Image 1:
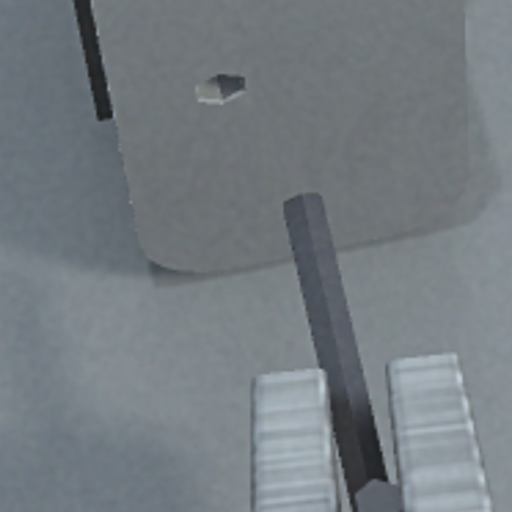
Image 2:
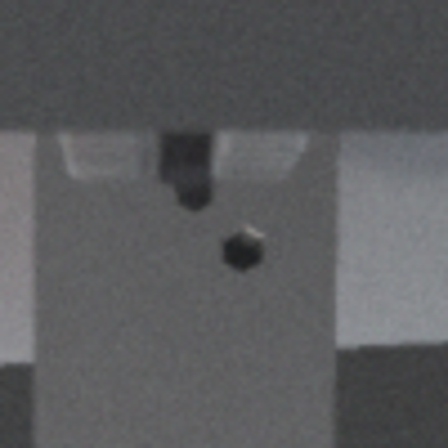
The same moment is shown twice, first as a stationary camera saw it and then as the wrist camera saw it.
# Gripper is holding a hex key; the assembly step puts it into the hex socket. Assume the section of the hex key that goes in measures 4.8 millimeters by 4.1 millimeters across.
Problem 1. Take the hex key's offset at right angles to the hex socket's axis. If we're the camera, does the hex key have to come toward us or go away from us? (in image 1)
toward us
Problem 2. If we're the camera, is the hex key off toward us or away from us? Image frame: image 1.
away from us
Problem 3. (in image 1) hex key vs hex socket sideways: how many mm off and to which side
6 mm, right
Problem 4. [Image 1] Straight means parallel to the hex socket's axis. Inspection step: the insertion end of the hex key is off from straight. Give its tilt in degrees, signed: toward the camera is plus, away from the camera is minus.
2°
